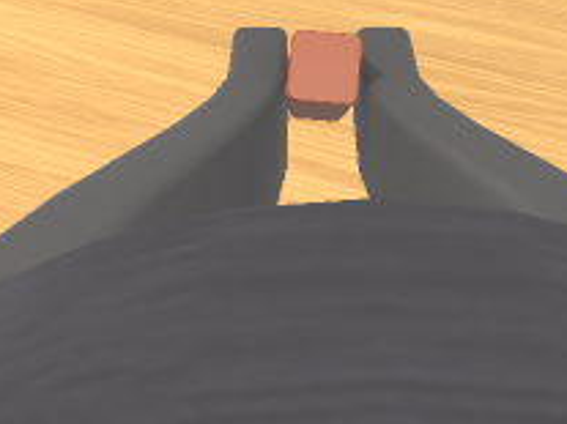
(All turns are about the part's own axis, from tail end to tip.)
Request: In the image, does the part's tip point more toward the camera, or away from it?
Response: Away
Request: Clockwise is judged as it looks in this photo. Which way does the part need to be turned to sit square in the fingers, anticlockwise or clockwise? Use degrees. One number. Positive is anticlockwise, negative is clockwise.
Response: +5
